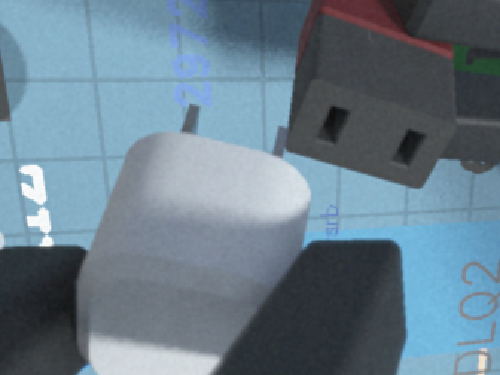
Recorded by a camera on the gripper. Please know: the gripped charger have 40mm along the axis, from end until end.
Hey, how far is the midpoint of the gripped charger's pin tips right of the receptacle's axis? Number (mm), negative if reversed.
-20.0
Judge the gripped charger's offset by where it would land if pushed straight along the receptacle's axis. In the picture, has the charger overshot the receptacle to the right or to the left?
It has overshot to the left.
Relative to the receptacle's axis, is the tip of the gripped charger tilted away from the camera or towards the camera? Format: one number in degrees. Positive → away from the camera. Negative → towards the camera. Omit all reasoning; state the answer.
+1
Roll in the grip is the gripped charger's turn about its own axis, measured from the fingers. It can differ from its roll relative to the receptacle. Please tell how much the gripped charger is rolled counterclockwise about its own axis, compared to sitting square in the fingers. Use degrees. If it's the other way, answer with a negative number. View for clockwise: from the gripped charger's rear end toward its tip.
-21
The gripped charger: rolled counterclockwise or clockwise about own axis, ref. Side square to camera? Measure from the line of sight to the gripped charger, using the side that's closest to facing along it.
Counterclockwise
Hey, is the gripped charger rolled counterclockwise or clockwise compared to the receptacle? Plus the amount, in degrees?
Counterclockwise, 6 degrees
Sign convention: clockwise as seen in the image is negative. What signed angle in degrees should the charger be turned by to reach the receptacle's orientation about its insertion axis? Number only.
-6
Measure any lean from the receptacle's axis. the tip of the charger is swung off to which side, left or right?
right
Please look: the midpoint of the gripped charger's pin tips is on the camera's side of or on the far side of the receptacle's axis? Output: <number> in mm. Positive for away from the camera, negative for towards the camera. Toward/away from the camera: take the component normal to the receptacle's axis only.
-3.5
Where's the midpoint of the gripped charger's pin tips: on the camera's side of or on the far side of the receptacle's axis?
Camera's side
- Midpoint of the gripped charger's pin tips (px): [237, 130]
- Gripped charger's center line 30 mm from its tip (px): [195, 285]
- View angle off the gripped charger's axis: 42 degrees
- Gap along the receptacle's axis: 6.2 mm
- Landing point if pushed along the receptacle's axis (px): [242, 103]
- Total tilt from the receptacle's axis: 3 degrees
